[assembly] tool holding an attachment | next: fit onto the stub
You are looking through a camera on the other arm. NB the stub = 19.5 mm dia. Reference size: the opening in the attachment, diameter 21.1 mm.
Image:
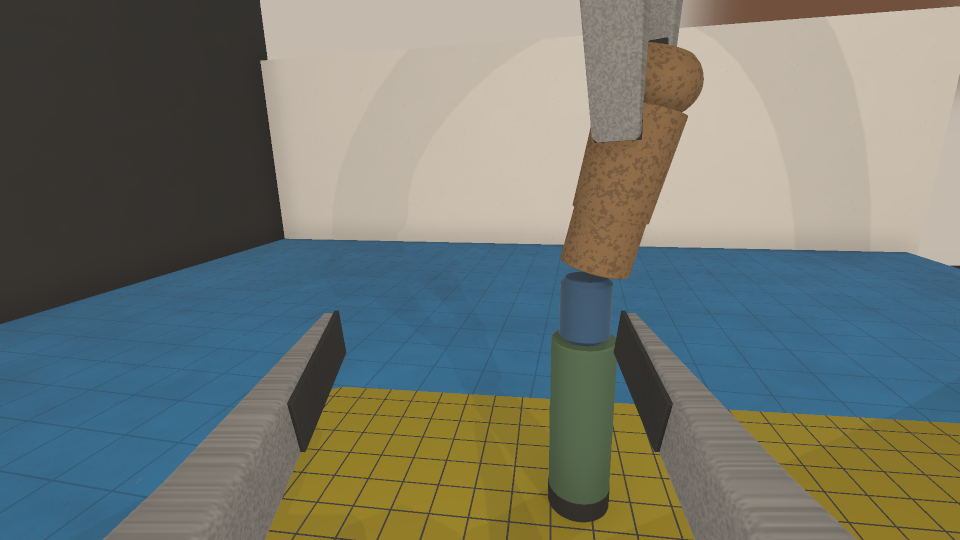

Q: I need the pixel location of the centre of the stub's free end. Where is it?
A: (586, 276)

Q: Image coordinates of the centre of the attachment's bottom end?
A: (594, 266)

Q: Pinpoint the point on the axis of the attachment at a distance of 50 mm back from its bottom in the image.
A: (634, 132)

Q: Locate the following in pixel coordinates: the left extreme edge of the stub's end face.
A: (565, 276)

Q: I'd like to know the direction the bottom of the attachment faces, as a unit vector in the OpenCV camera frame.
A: [-0.20, 0.94, 0.29]

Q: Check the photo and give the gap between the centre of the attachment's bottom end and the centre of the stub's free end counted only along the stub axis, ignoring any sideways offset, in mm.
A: 3.1 mm

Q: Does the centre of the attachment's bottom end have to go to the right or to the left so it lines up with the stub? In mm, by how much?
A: left, 2.7 mm

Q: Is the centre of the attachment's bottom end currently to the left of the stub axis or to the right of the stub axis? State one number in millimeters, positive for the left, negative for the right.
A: -2.7

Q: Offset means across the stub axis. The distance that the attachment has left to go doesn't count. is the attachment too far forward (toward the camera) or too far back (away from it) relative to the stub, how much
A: too far back, 3.7 mm

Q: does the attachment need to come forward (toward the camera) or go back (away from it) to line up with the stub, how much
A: forward, 3.7 mm
